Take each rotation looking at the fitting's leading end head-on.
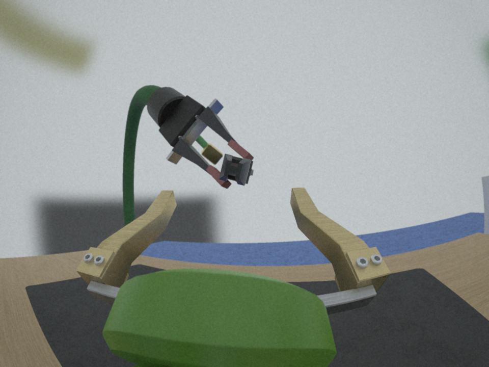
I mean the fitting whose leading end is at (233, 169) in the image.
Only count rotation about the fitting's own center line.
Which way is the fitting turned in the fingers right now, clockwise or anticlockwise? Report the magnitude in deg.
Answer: 27 deg anticlockwise
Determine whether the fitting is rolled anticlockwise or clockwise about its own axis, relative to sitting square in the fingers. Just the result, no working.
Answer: anticlockwise
